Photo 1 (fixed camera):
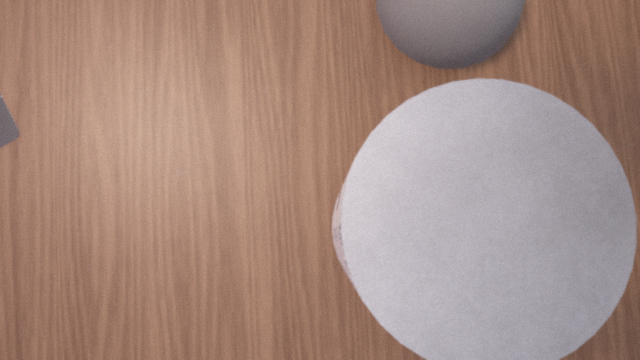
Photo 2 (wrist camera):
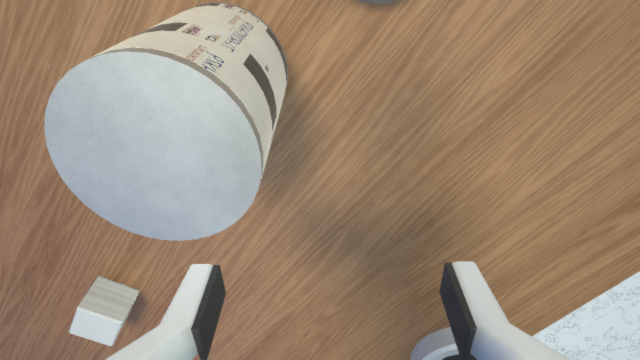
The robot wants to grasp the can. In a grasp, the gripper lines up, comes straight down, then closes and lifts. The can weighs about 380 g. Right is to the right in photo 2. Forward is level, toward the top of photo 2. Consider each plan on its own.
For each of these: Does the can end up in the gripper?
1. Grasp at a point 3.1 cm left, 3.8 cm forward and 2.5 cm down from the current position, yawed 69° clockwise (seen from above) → No.
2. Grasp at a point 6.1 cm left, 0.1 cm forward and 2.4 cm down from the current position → No.
